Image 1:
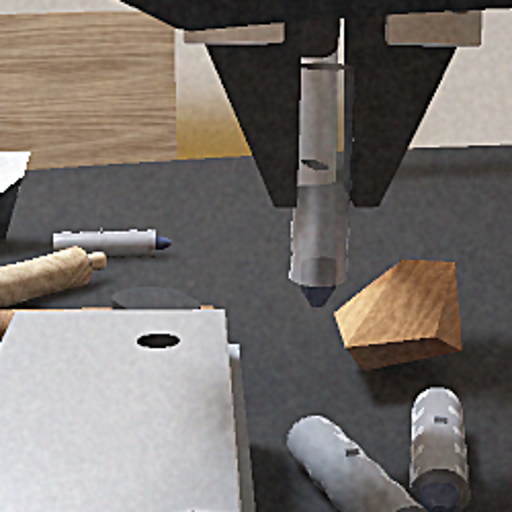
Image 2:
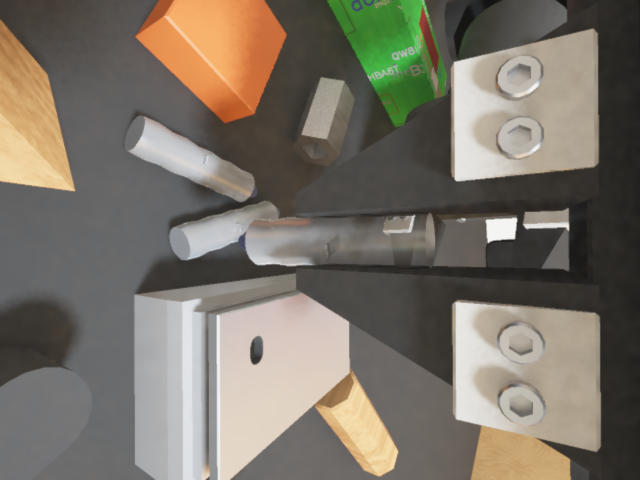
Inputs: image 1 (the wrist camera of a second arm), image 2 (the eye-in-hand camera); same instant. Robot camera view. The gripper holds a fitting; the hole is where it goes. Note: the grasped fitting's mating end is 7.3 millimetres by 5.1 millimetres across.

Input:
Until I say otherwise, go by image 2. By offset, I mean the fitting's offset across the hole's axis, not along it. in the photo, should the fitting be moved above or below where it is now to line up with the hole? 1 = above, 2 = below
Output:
2

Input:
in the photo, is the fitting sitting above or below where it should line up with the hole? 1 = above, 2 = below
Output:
1

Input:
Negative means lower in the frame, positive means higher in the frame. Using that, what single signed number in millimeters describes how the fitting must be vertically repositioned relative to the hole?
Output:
-28.8 mm

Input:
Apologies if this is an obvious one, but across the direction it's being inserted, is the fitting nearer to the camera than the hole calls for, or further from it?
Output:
nearer

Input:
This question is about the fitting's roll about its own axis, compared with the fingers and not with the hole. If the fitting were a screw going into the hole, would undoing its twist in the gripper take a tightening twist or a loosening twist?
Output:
It would take a tightening twist of 19.6 degrees.

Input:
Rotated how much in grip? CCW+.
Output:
+19.6°

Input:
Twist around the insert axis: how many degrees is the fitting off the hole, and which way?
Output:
19.6°, counterclockwise

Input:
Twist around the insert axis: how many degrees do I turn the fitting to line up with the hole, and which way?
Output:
19.6°, clockwise
